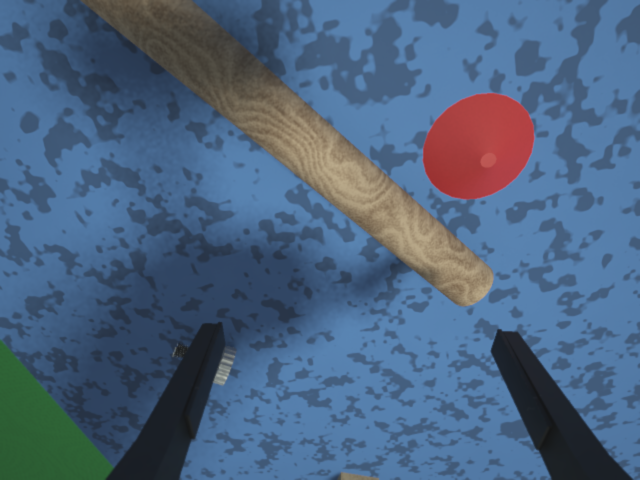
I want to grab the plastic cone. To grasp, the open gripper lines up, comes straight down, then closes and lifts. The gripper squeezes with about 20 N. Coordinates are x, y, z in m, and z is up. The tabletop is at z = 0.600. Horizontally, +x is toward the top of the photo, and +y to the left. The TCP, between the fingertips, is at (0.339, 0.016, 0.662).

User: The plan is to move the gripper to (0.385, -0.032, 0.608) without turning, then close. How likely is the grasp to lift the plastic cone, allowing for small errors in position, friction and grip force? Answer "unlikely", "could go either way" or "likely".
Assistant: unlikely

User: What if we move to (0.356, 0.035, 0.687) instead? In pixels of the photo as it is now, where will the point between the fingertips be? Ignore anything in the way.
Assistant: (282, 360)

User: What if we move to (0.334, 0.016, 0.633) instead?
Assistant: (352, 289)

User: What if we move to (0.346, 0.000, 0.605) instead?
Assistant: (390, 225)

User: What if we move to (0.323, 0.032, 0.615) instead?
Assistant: (313, 282)

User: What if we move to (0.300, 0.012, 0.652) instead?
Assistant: (361, 391)

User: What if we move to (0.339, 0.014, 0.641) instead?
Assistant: (361, 291)

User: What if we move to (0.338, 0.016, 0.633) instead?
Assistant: (353, 280)
